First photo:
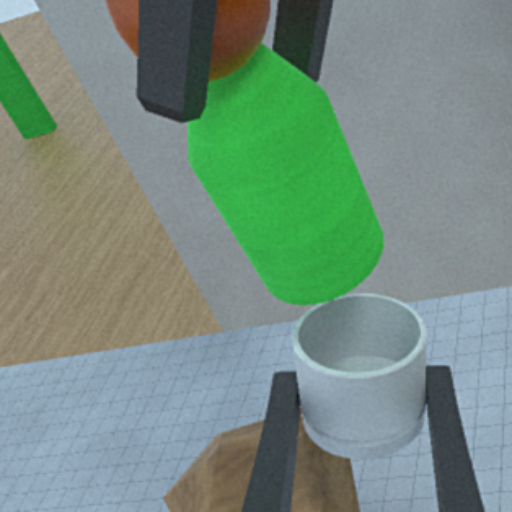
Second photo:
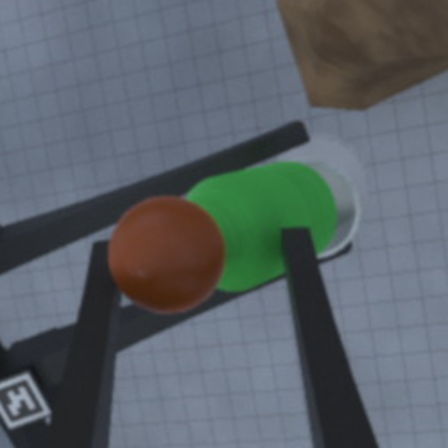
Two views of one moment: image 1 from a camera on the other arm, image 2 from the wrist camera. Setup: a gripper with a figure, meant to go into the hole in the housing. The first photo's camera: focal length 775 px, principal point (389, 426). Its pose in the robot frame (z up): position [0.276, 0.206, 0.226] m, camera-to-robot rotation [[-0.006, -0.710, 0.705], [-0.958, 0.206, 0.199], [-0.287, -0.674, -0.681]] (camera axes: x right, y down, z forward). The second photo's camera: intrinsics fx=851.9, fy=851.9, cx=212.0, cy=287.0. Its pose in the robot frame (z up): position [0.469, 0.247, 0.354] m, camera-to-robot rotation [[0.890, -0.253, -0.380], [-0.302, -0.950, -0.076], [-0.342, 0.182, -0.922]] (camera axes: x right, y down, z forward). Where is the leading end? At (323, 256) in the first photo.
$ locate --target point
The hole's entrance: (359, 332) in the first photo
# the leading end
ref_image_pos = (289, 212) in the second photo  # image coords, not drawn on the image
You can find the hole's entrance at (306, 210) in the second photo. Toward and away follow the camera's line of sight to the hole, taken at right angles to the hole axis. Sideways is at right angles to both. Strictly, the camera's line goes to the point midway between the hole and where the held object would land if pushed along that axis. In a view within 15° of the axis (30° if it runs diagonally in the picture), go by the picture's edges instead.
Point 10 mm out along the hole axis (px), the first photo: (356, 293)
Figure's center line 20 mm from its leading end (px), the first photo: (283, 179)
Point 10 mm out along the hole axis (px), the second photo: (300, 223)
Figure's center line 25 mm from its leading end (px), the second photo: (240, 229)
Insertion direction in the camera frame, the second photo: [0.25, -0.43, 0.87]
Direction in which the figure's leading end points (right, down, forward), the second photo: [0.52, -0.23, 0.82]
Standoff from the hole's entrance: 18.6 mm
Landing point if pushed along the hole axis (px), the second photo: (301, 188)
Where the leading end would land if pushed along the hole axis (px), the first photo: (330, 330)

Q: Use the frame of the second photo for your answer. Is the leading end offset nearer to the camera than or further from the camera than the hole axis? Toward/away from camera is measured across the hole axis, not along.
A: Nearer

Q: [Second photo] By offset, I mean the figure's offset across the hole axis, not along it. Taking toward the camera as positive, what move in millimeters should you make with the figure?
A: -5.2 mm

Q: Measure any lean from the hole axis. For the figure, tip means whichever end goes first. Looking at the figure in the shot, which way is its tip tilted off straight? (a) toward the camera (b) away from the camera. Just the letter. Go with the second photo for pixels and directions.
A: b
